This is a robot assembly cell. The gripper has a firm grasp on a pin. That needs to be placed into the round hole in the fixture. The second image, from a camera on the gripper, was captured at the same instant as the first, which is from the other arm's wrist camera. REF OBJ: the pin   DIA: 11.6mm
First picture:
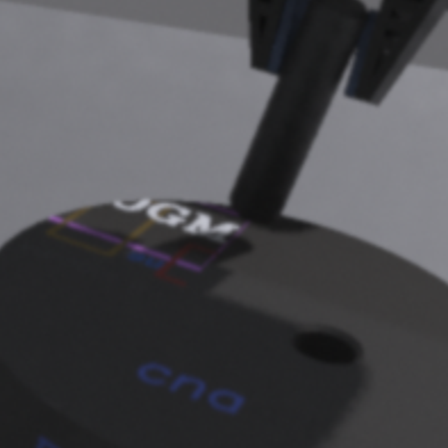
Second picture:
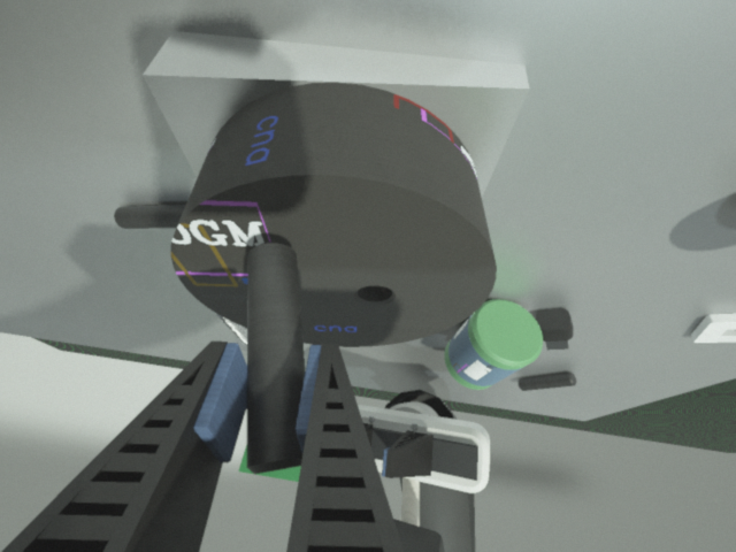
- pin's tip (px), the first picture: (252, 211)
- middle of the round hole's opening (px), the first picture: (325, 343)
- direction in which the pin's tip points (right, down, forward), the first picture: [-0.34, 0.76, 0.56]
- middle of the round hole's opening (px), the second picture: (374, 296)
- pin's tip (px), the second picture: (272, 252)
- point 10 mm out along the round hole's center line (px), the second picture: (374, 323)
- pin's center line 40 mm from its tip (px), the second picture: (278, 424)
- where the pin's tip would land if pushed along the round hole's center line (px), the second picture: (276, 233)
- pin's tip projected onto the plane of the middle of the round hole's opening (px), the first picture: (246, 238)
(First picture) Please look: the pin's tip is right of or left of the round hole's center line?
left
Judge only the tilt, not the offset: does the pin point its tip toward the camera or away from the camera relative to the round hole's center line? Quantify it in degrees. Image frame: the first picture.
away, 5°
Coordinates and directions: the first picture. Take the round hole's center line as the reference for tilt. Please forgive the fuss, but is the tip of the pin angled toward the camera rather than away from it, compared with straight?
No
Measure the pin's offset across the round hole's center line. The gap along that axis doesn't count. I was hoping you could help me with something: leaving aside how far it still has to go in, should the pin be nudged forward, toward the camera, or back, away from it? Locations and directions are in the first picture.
forward
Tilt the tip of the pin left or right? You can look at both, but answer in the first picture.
Right
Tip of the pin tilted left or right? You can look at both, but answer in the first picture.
Left
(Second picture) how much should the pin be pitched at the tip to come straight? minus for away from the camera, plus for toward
-2°
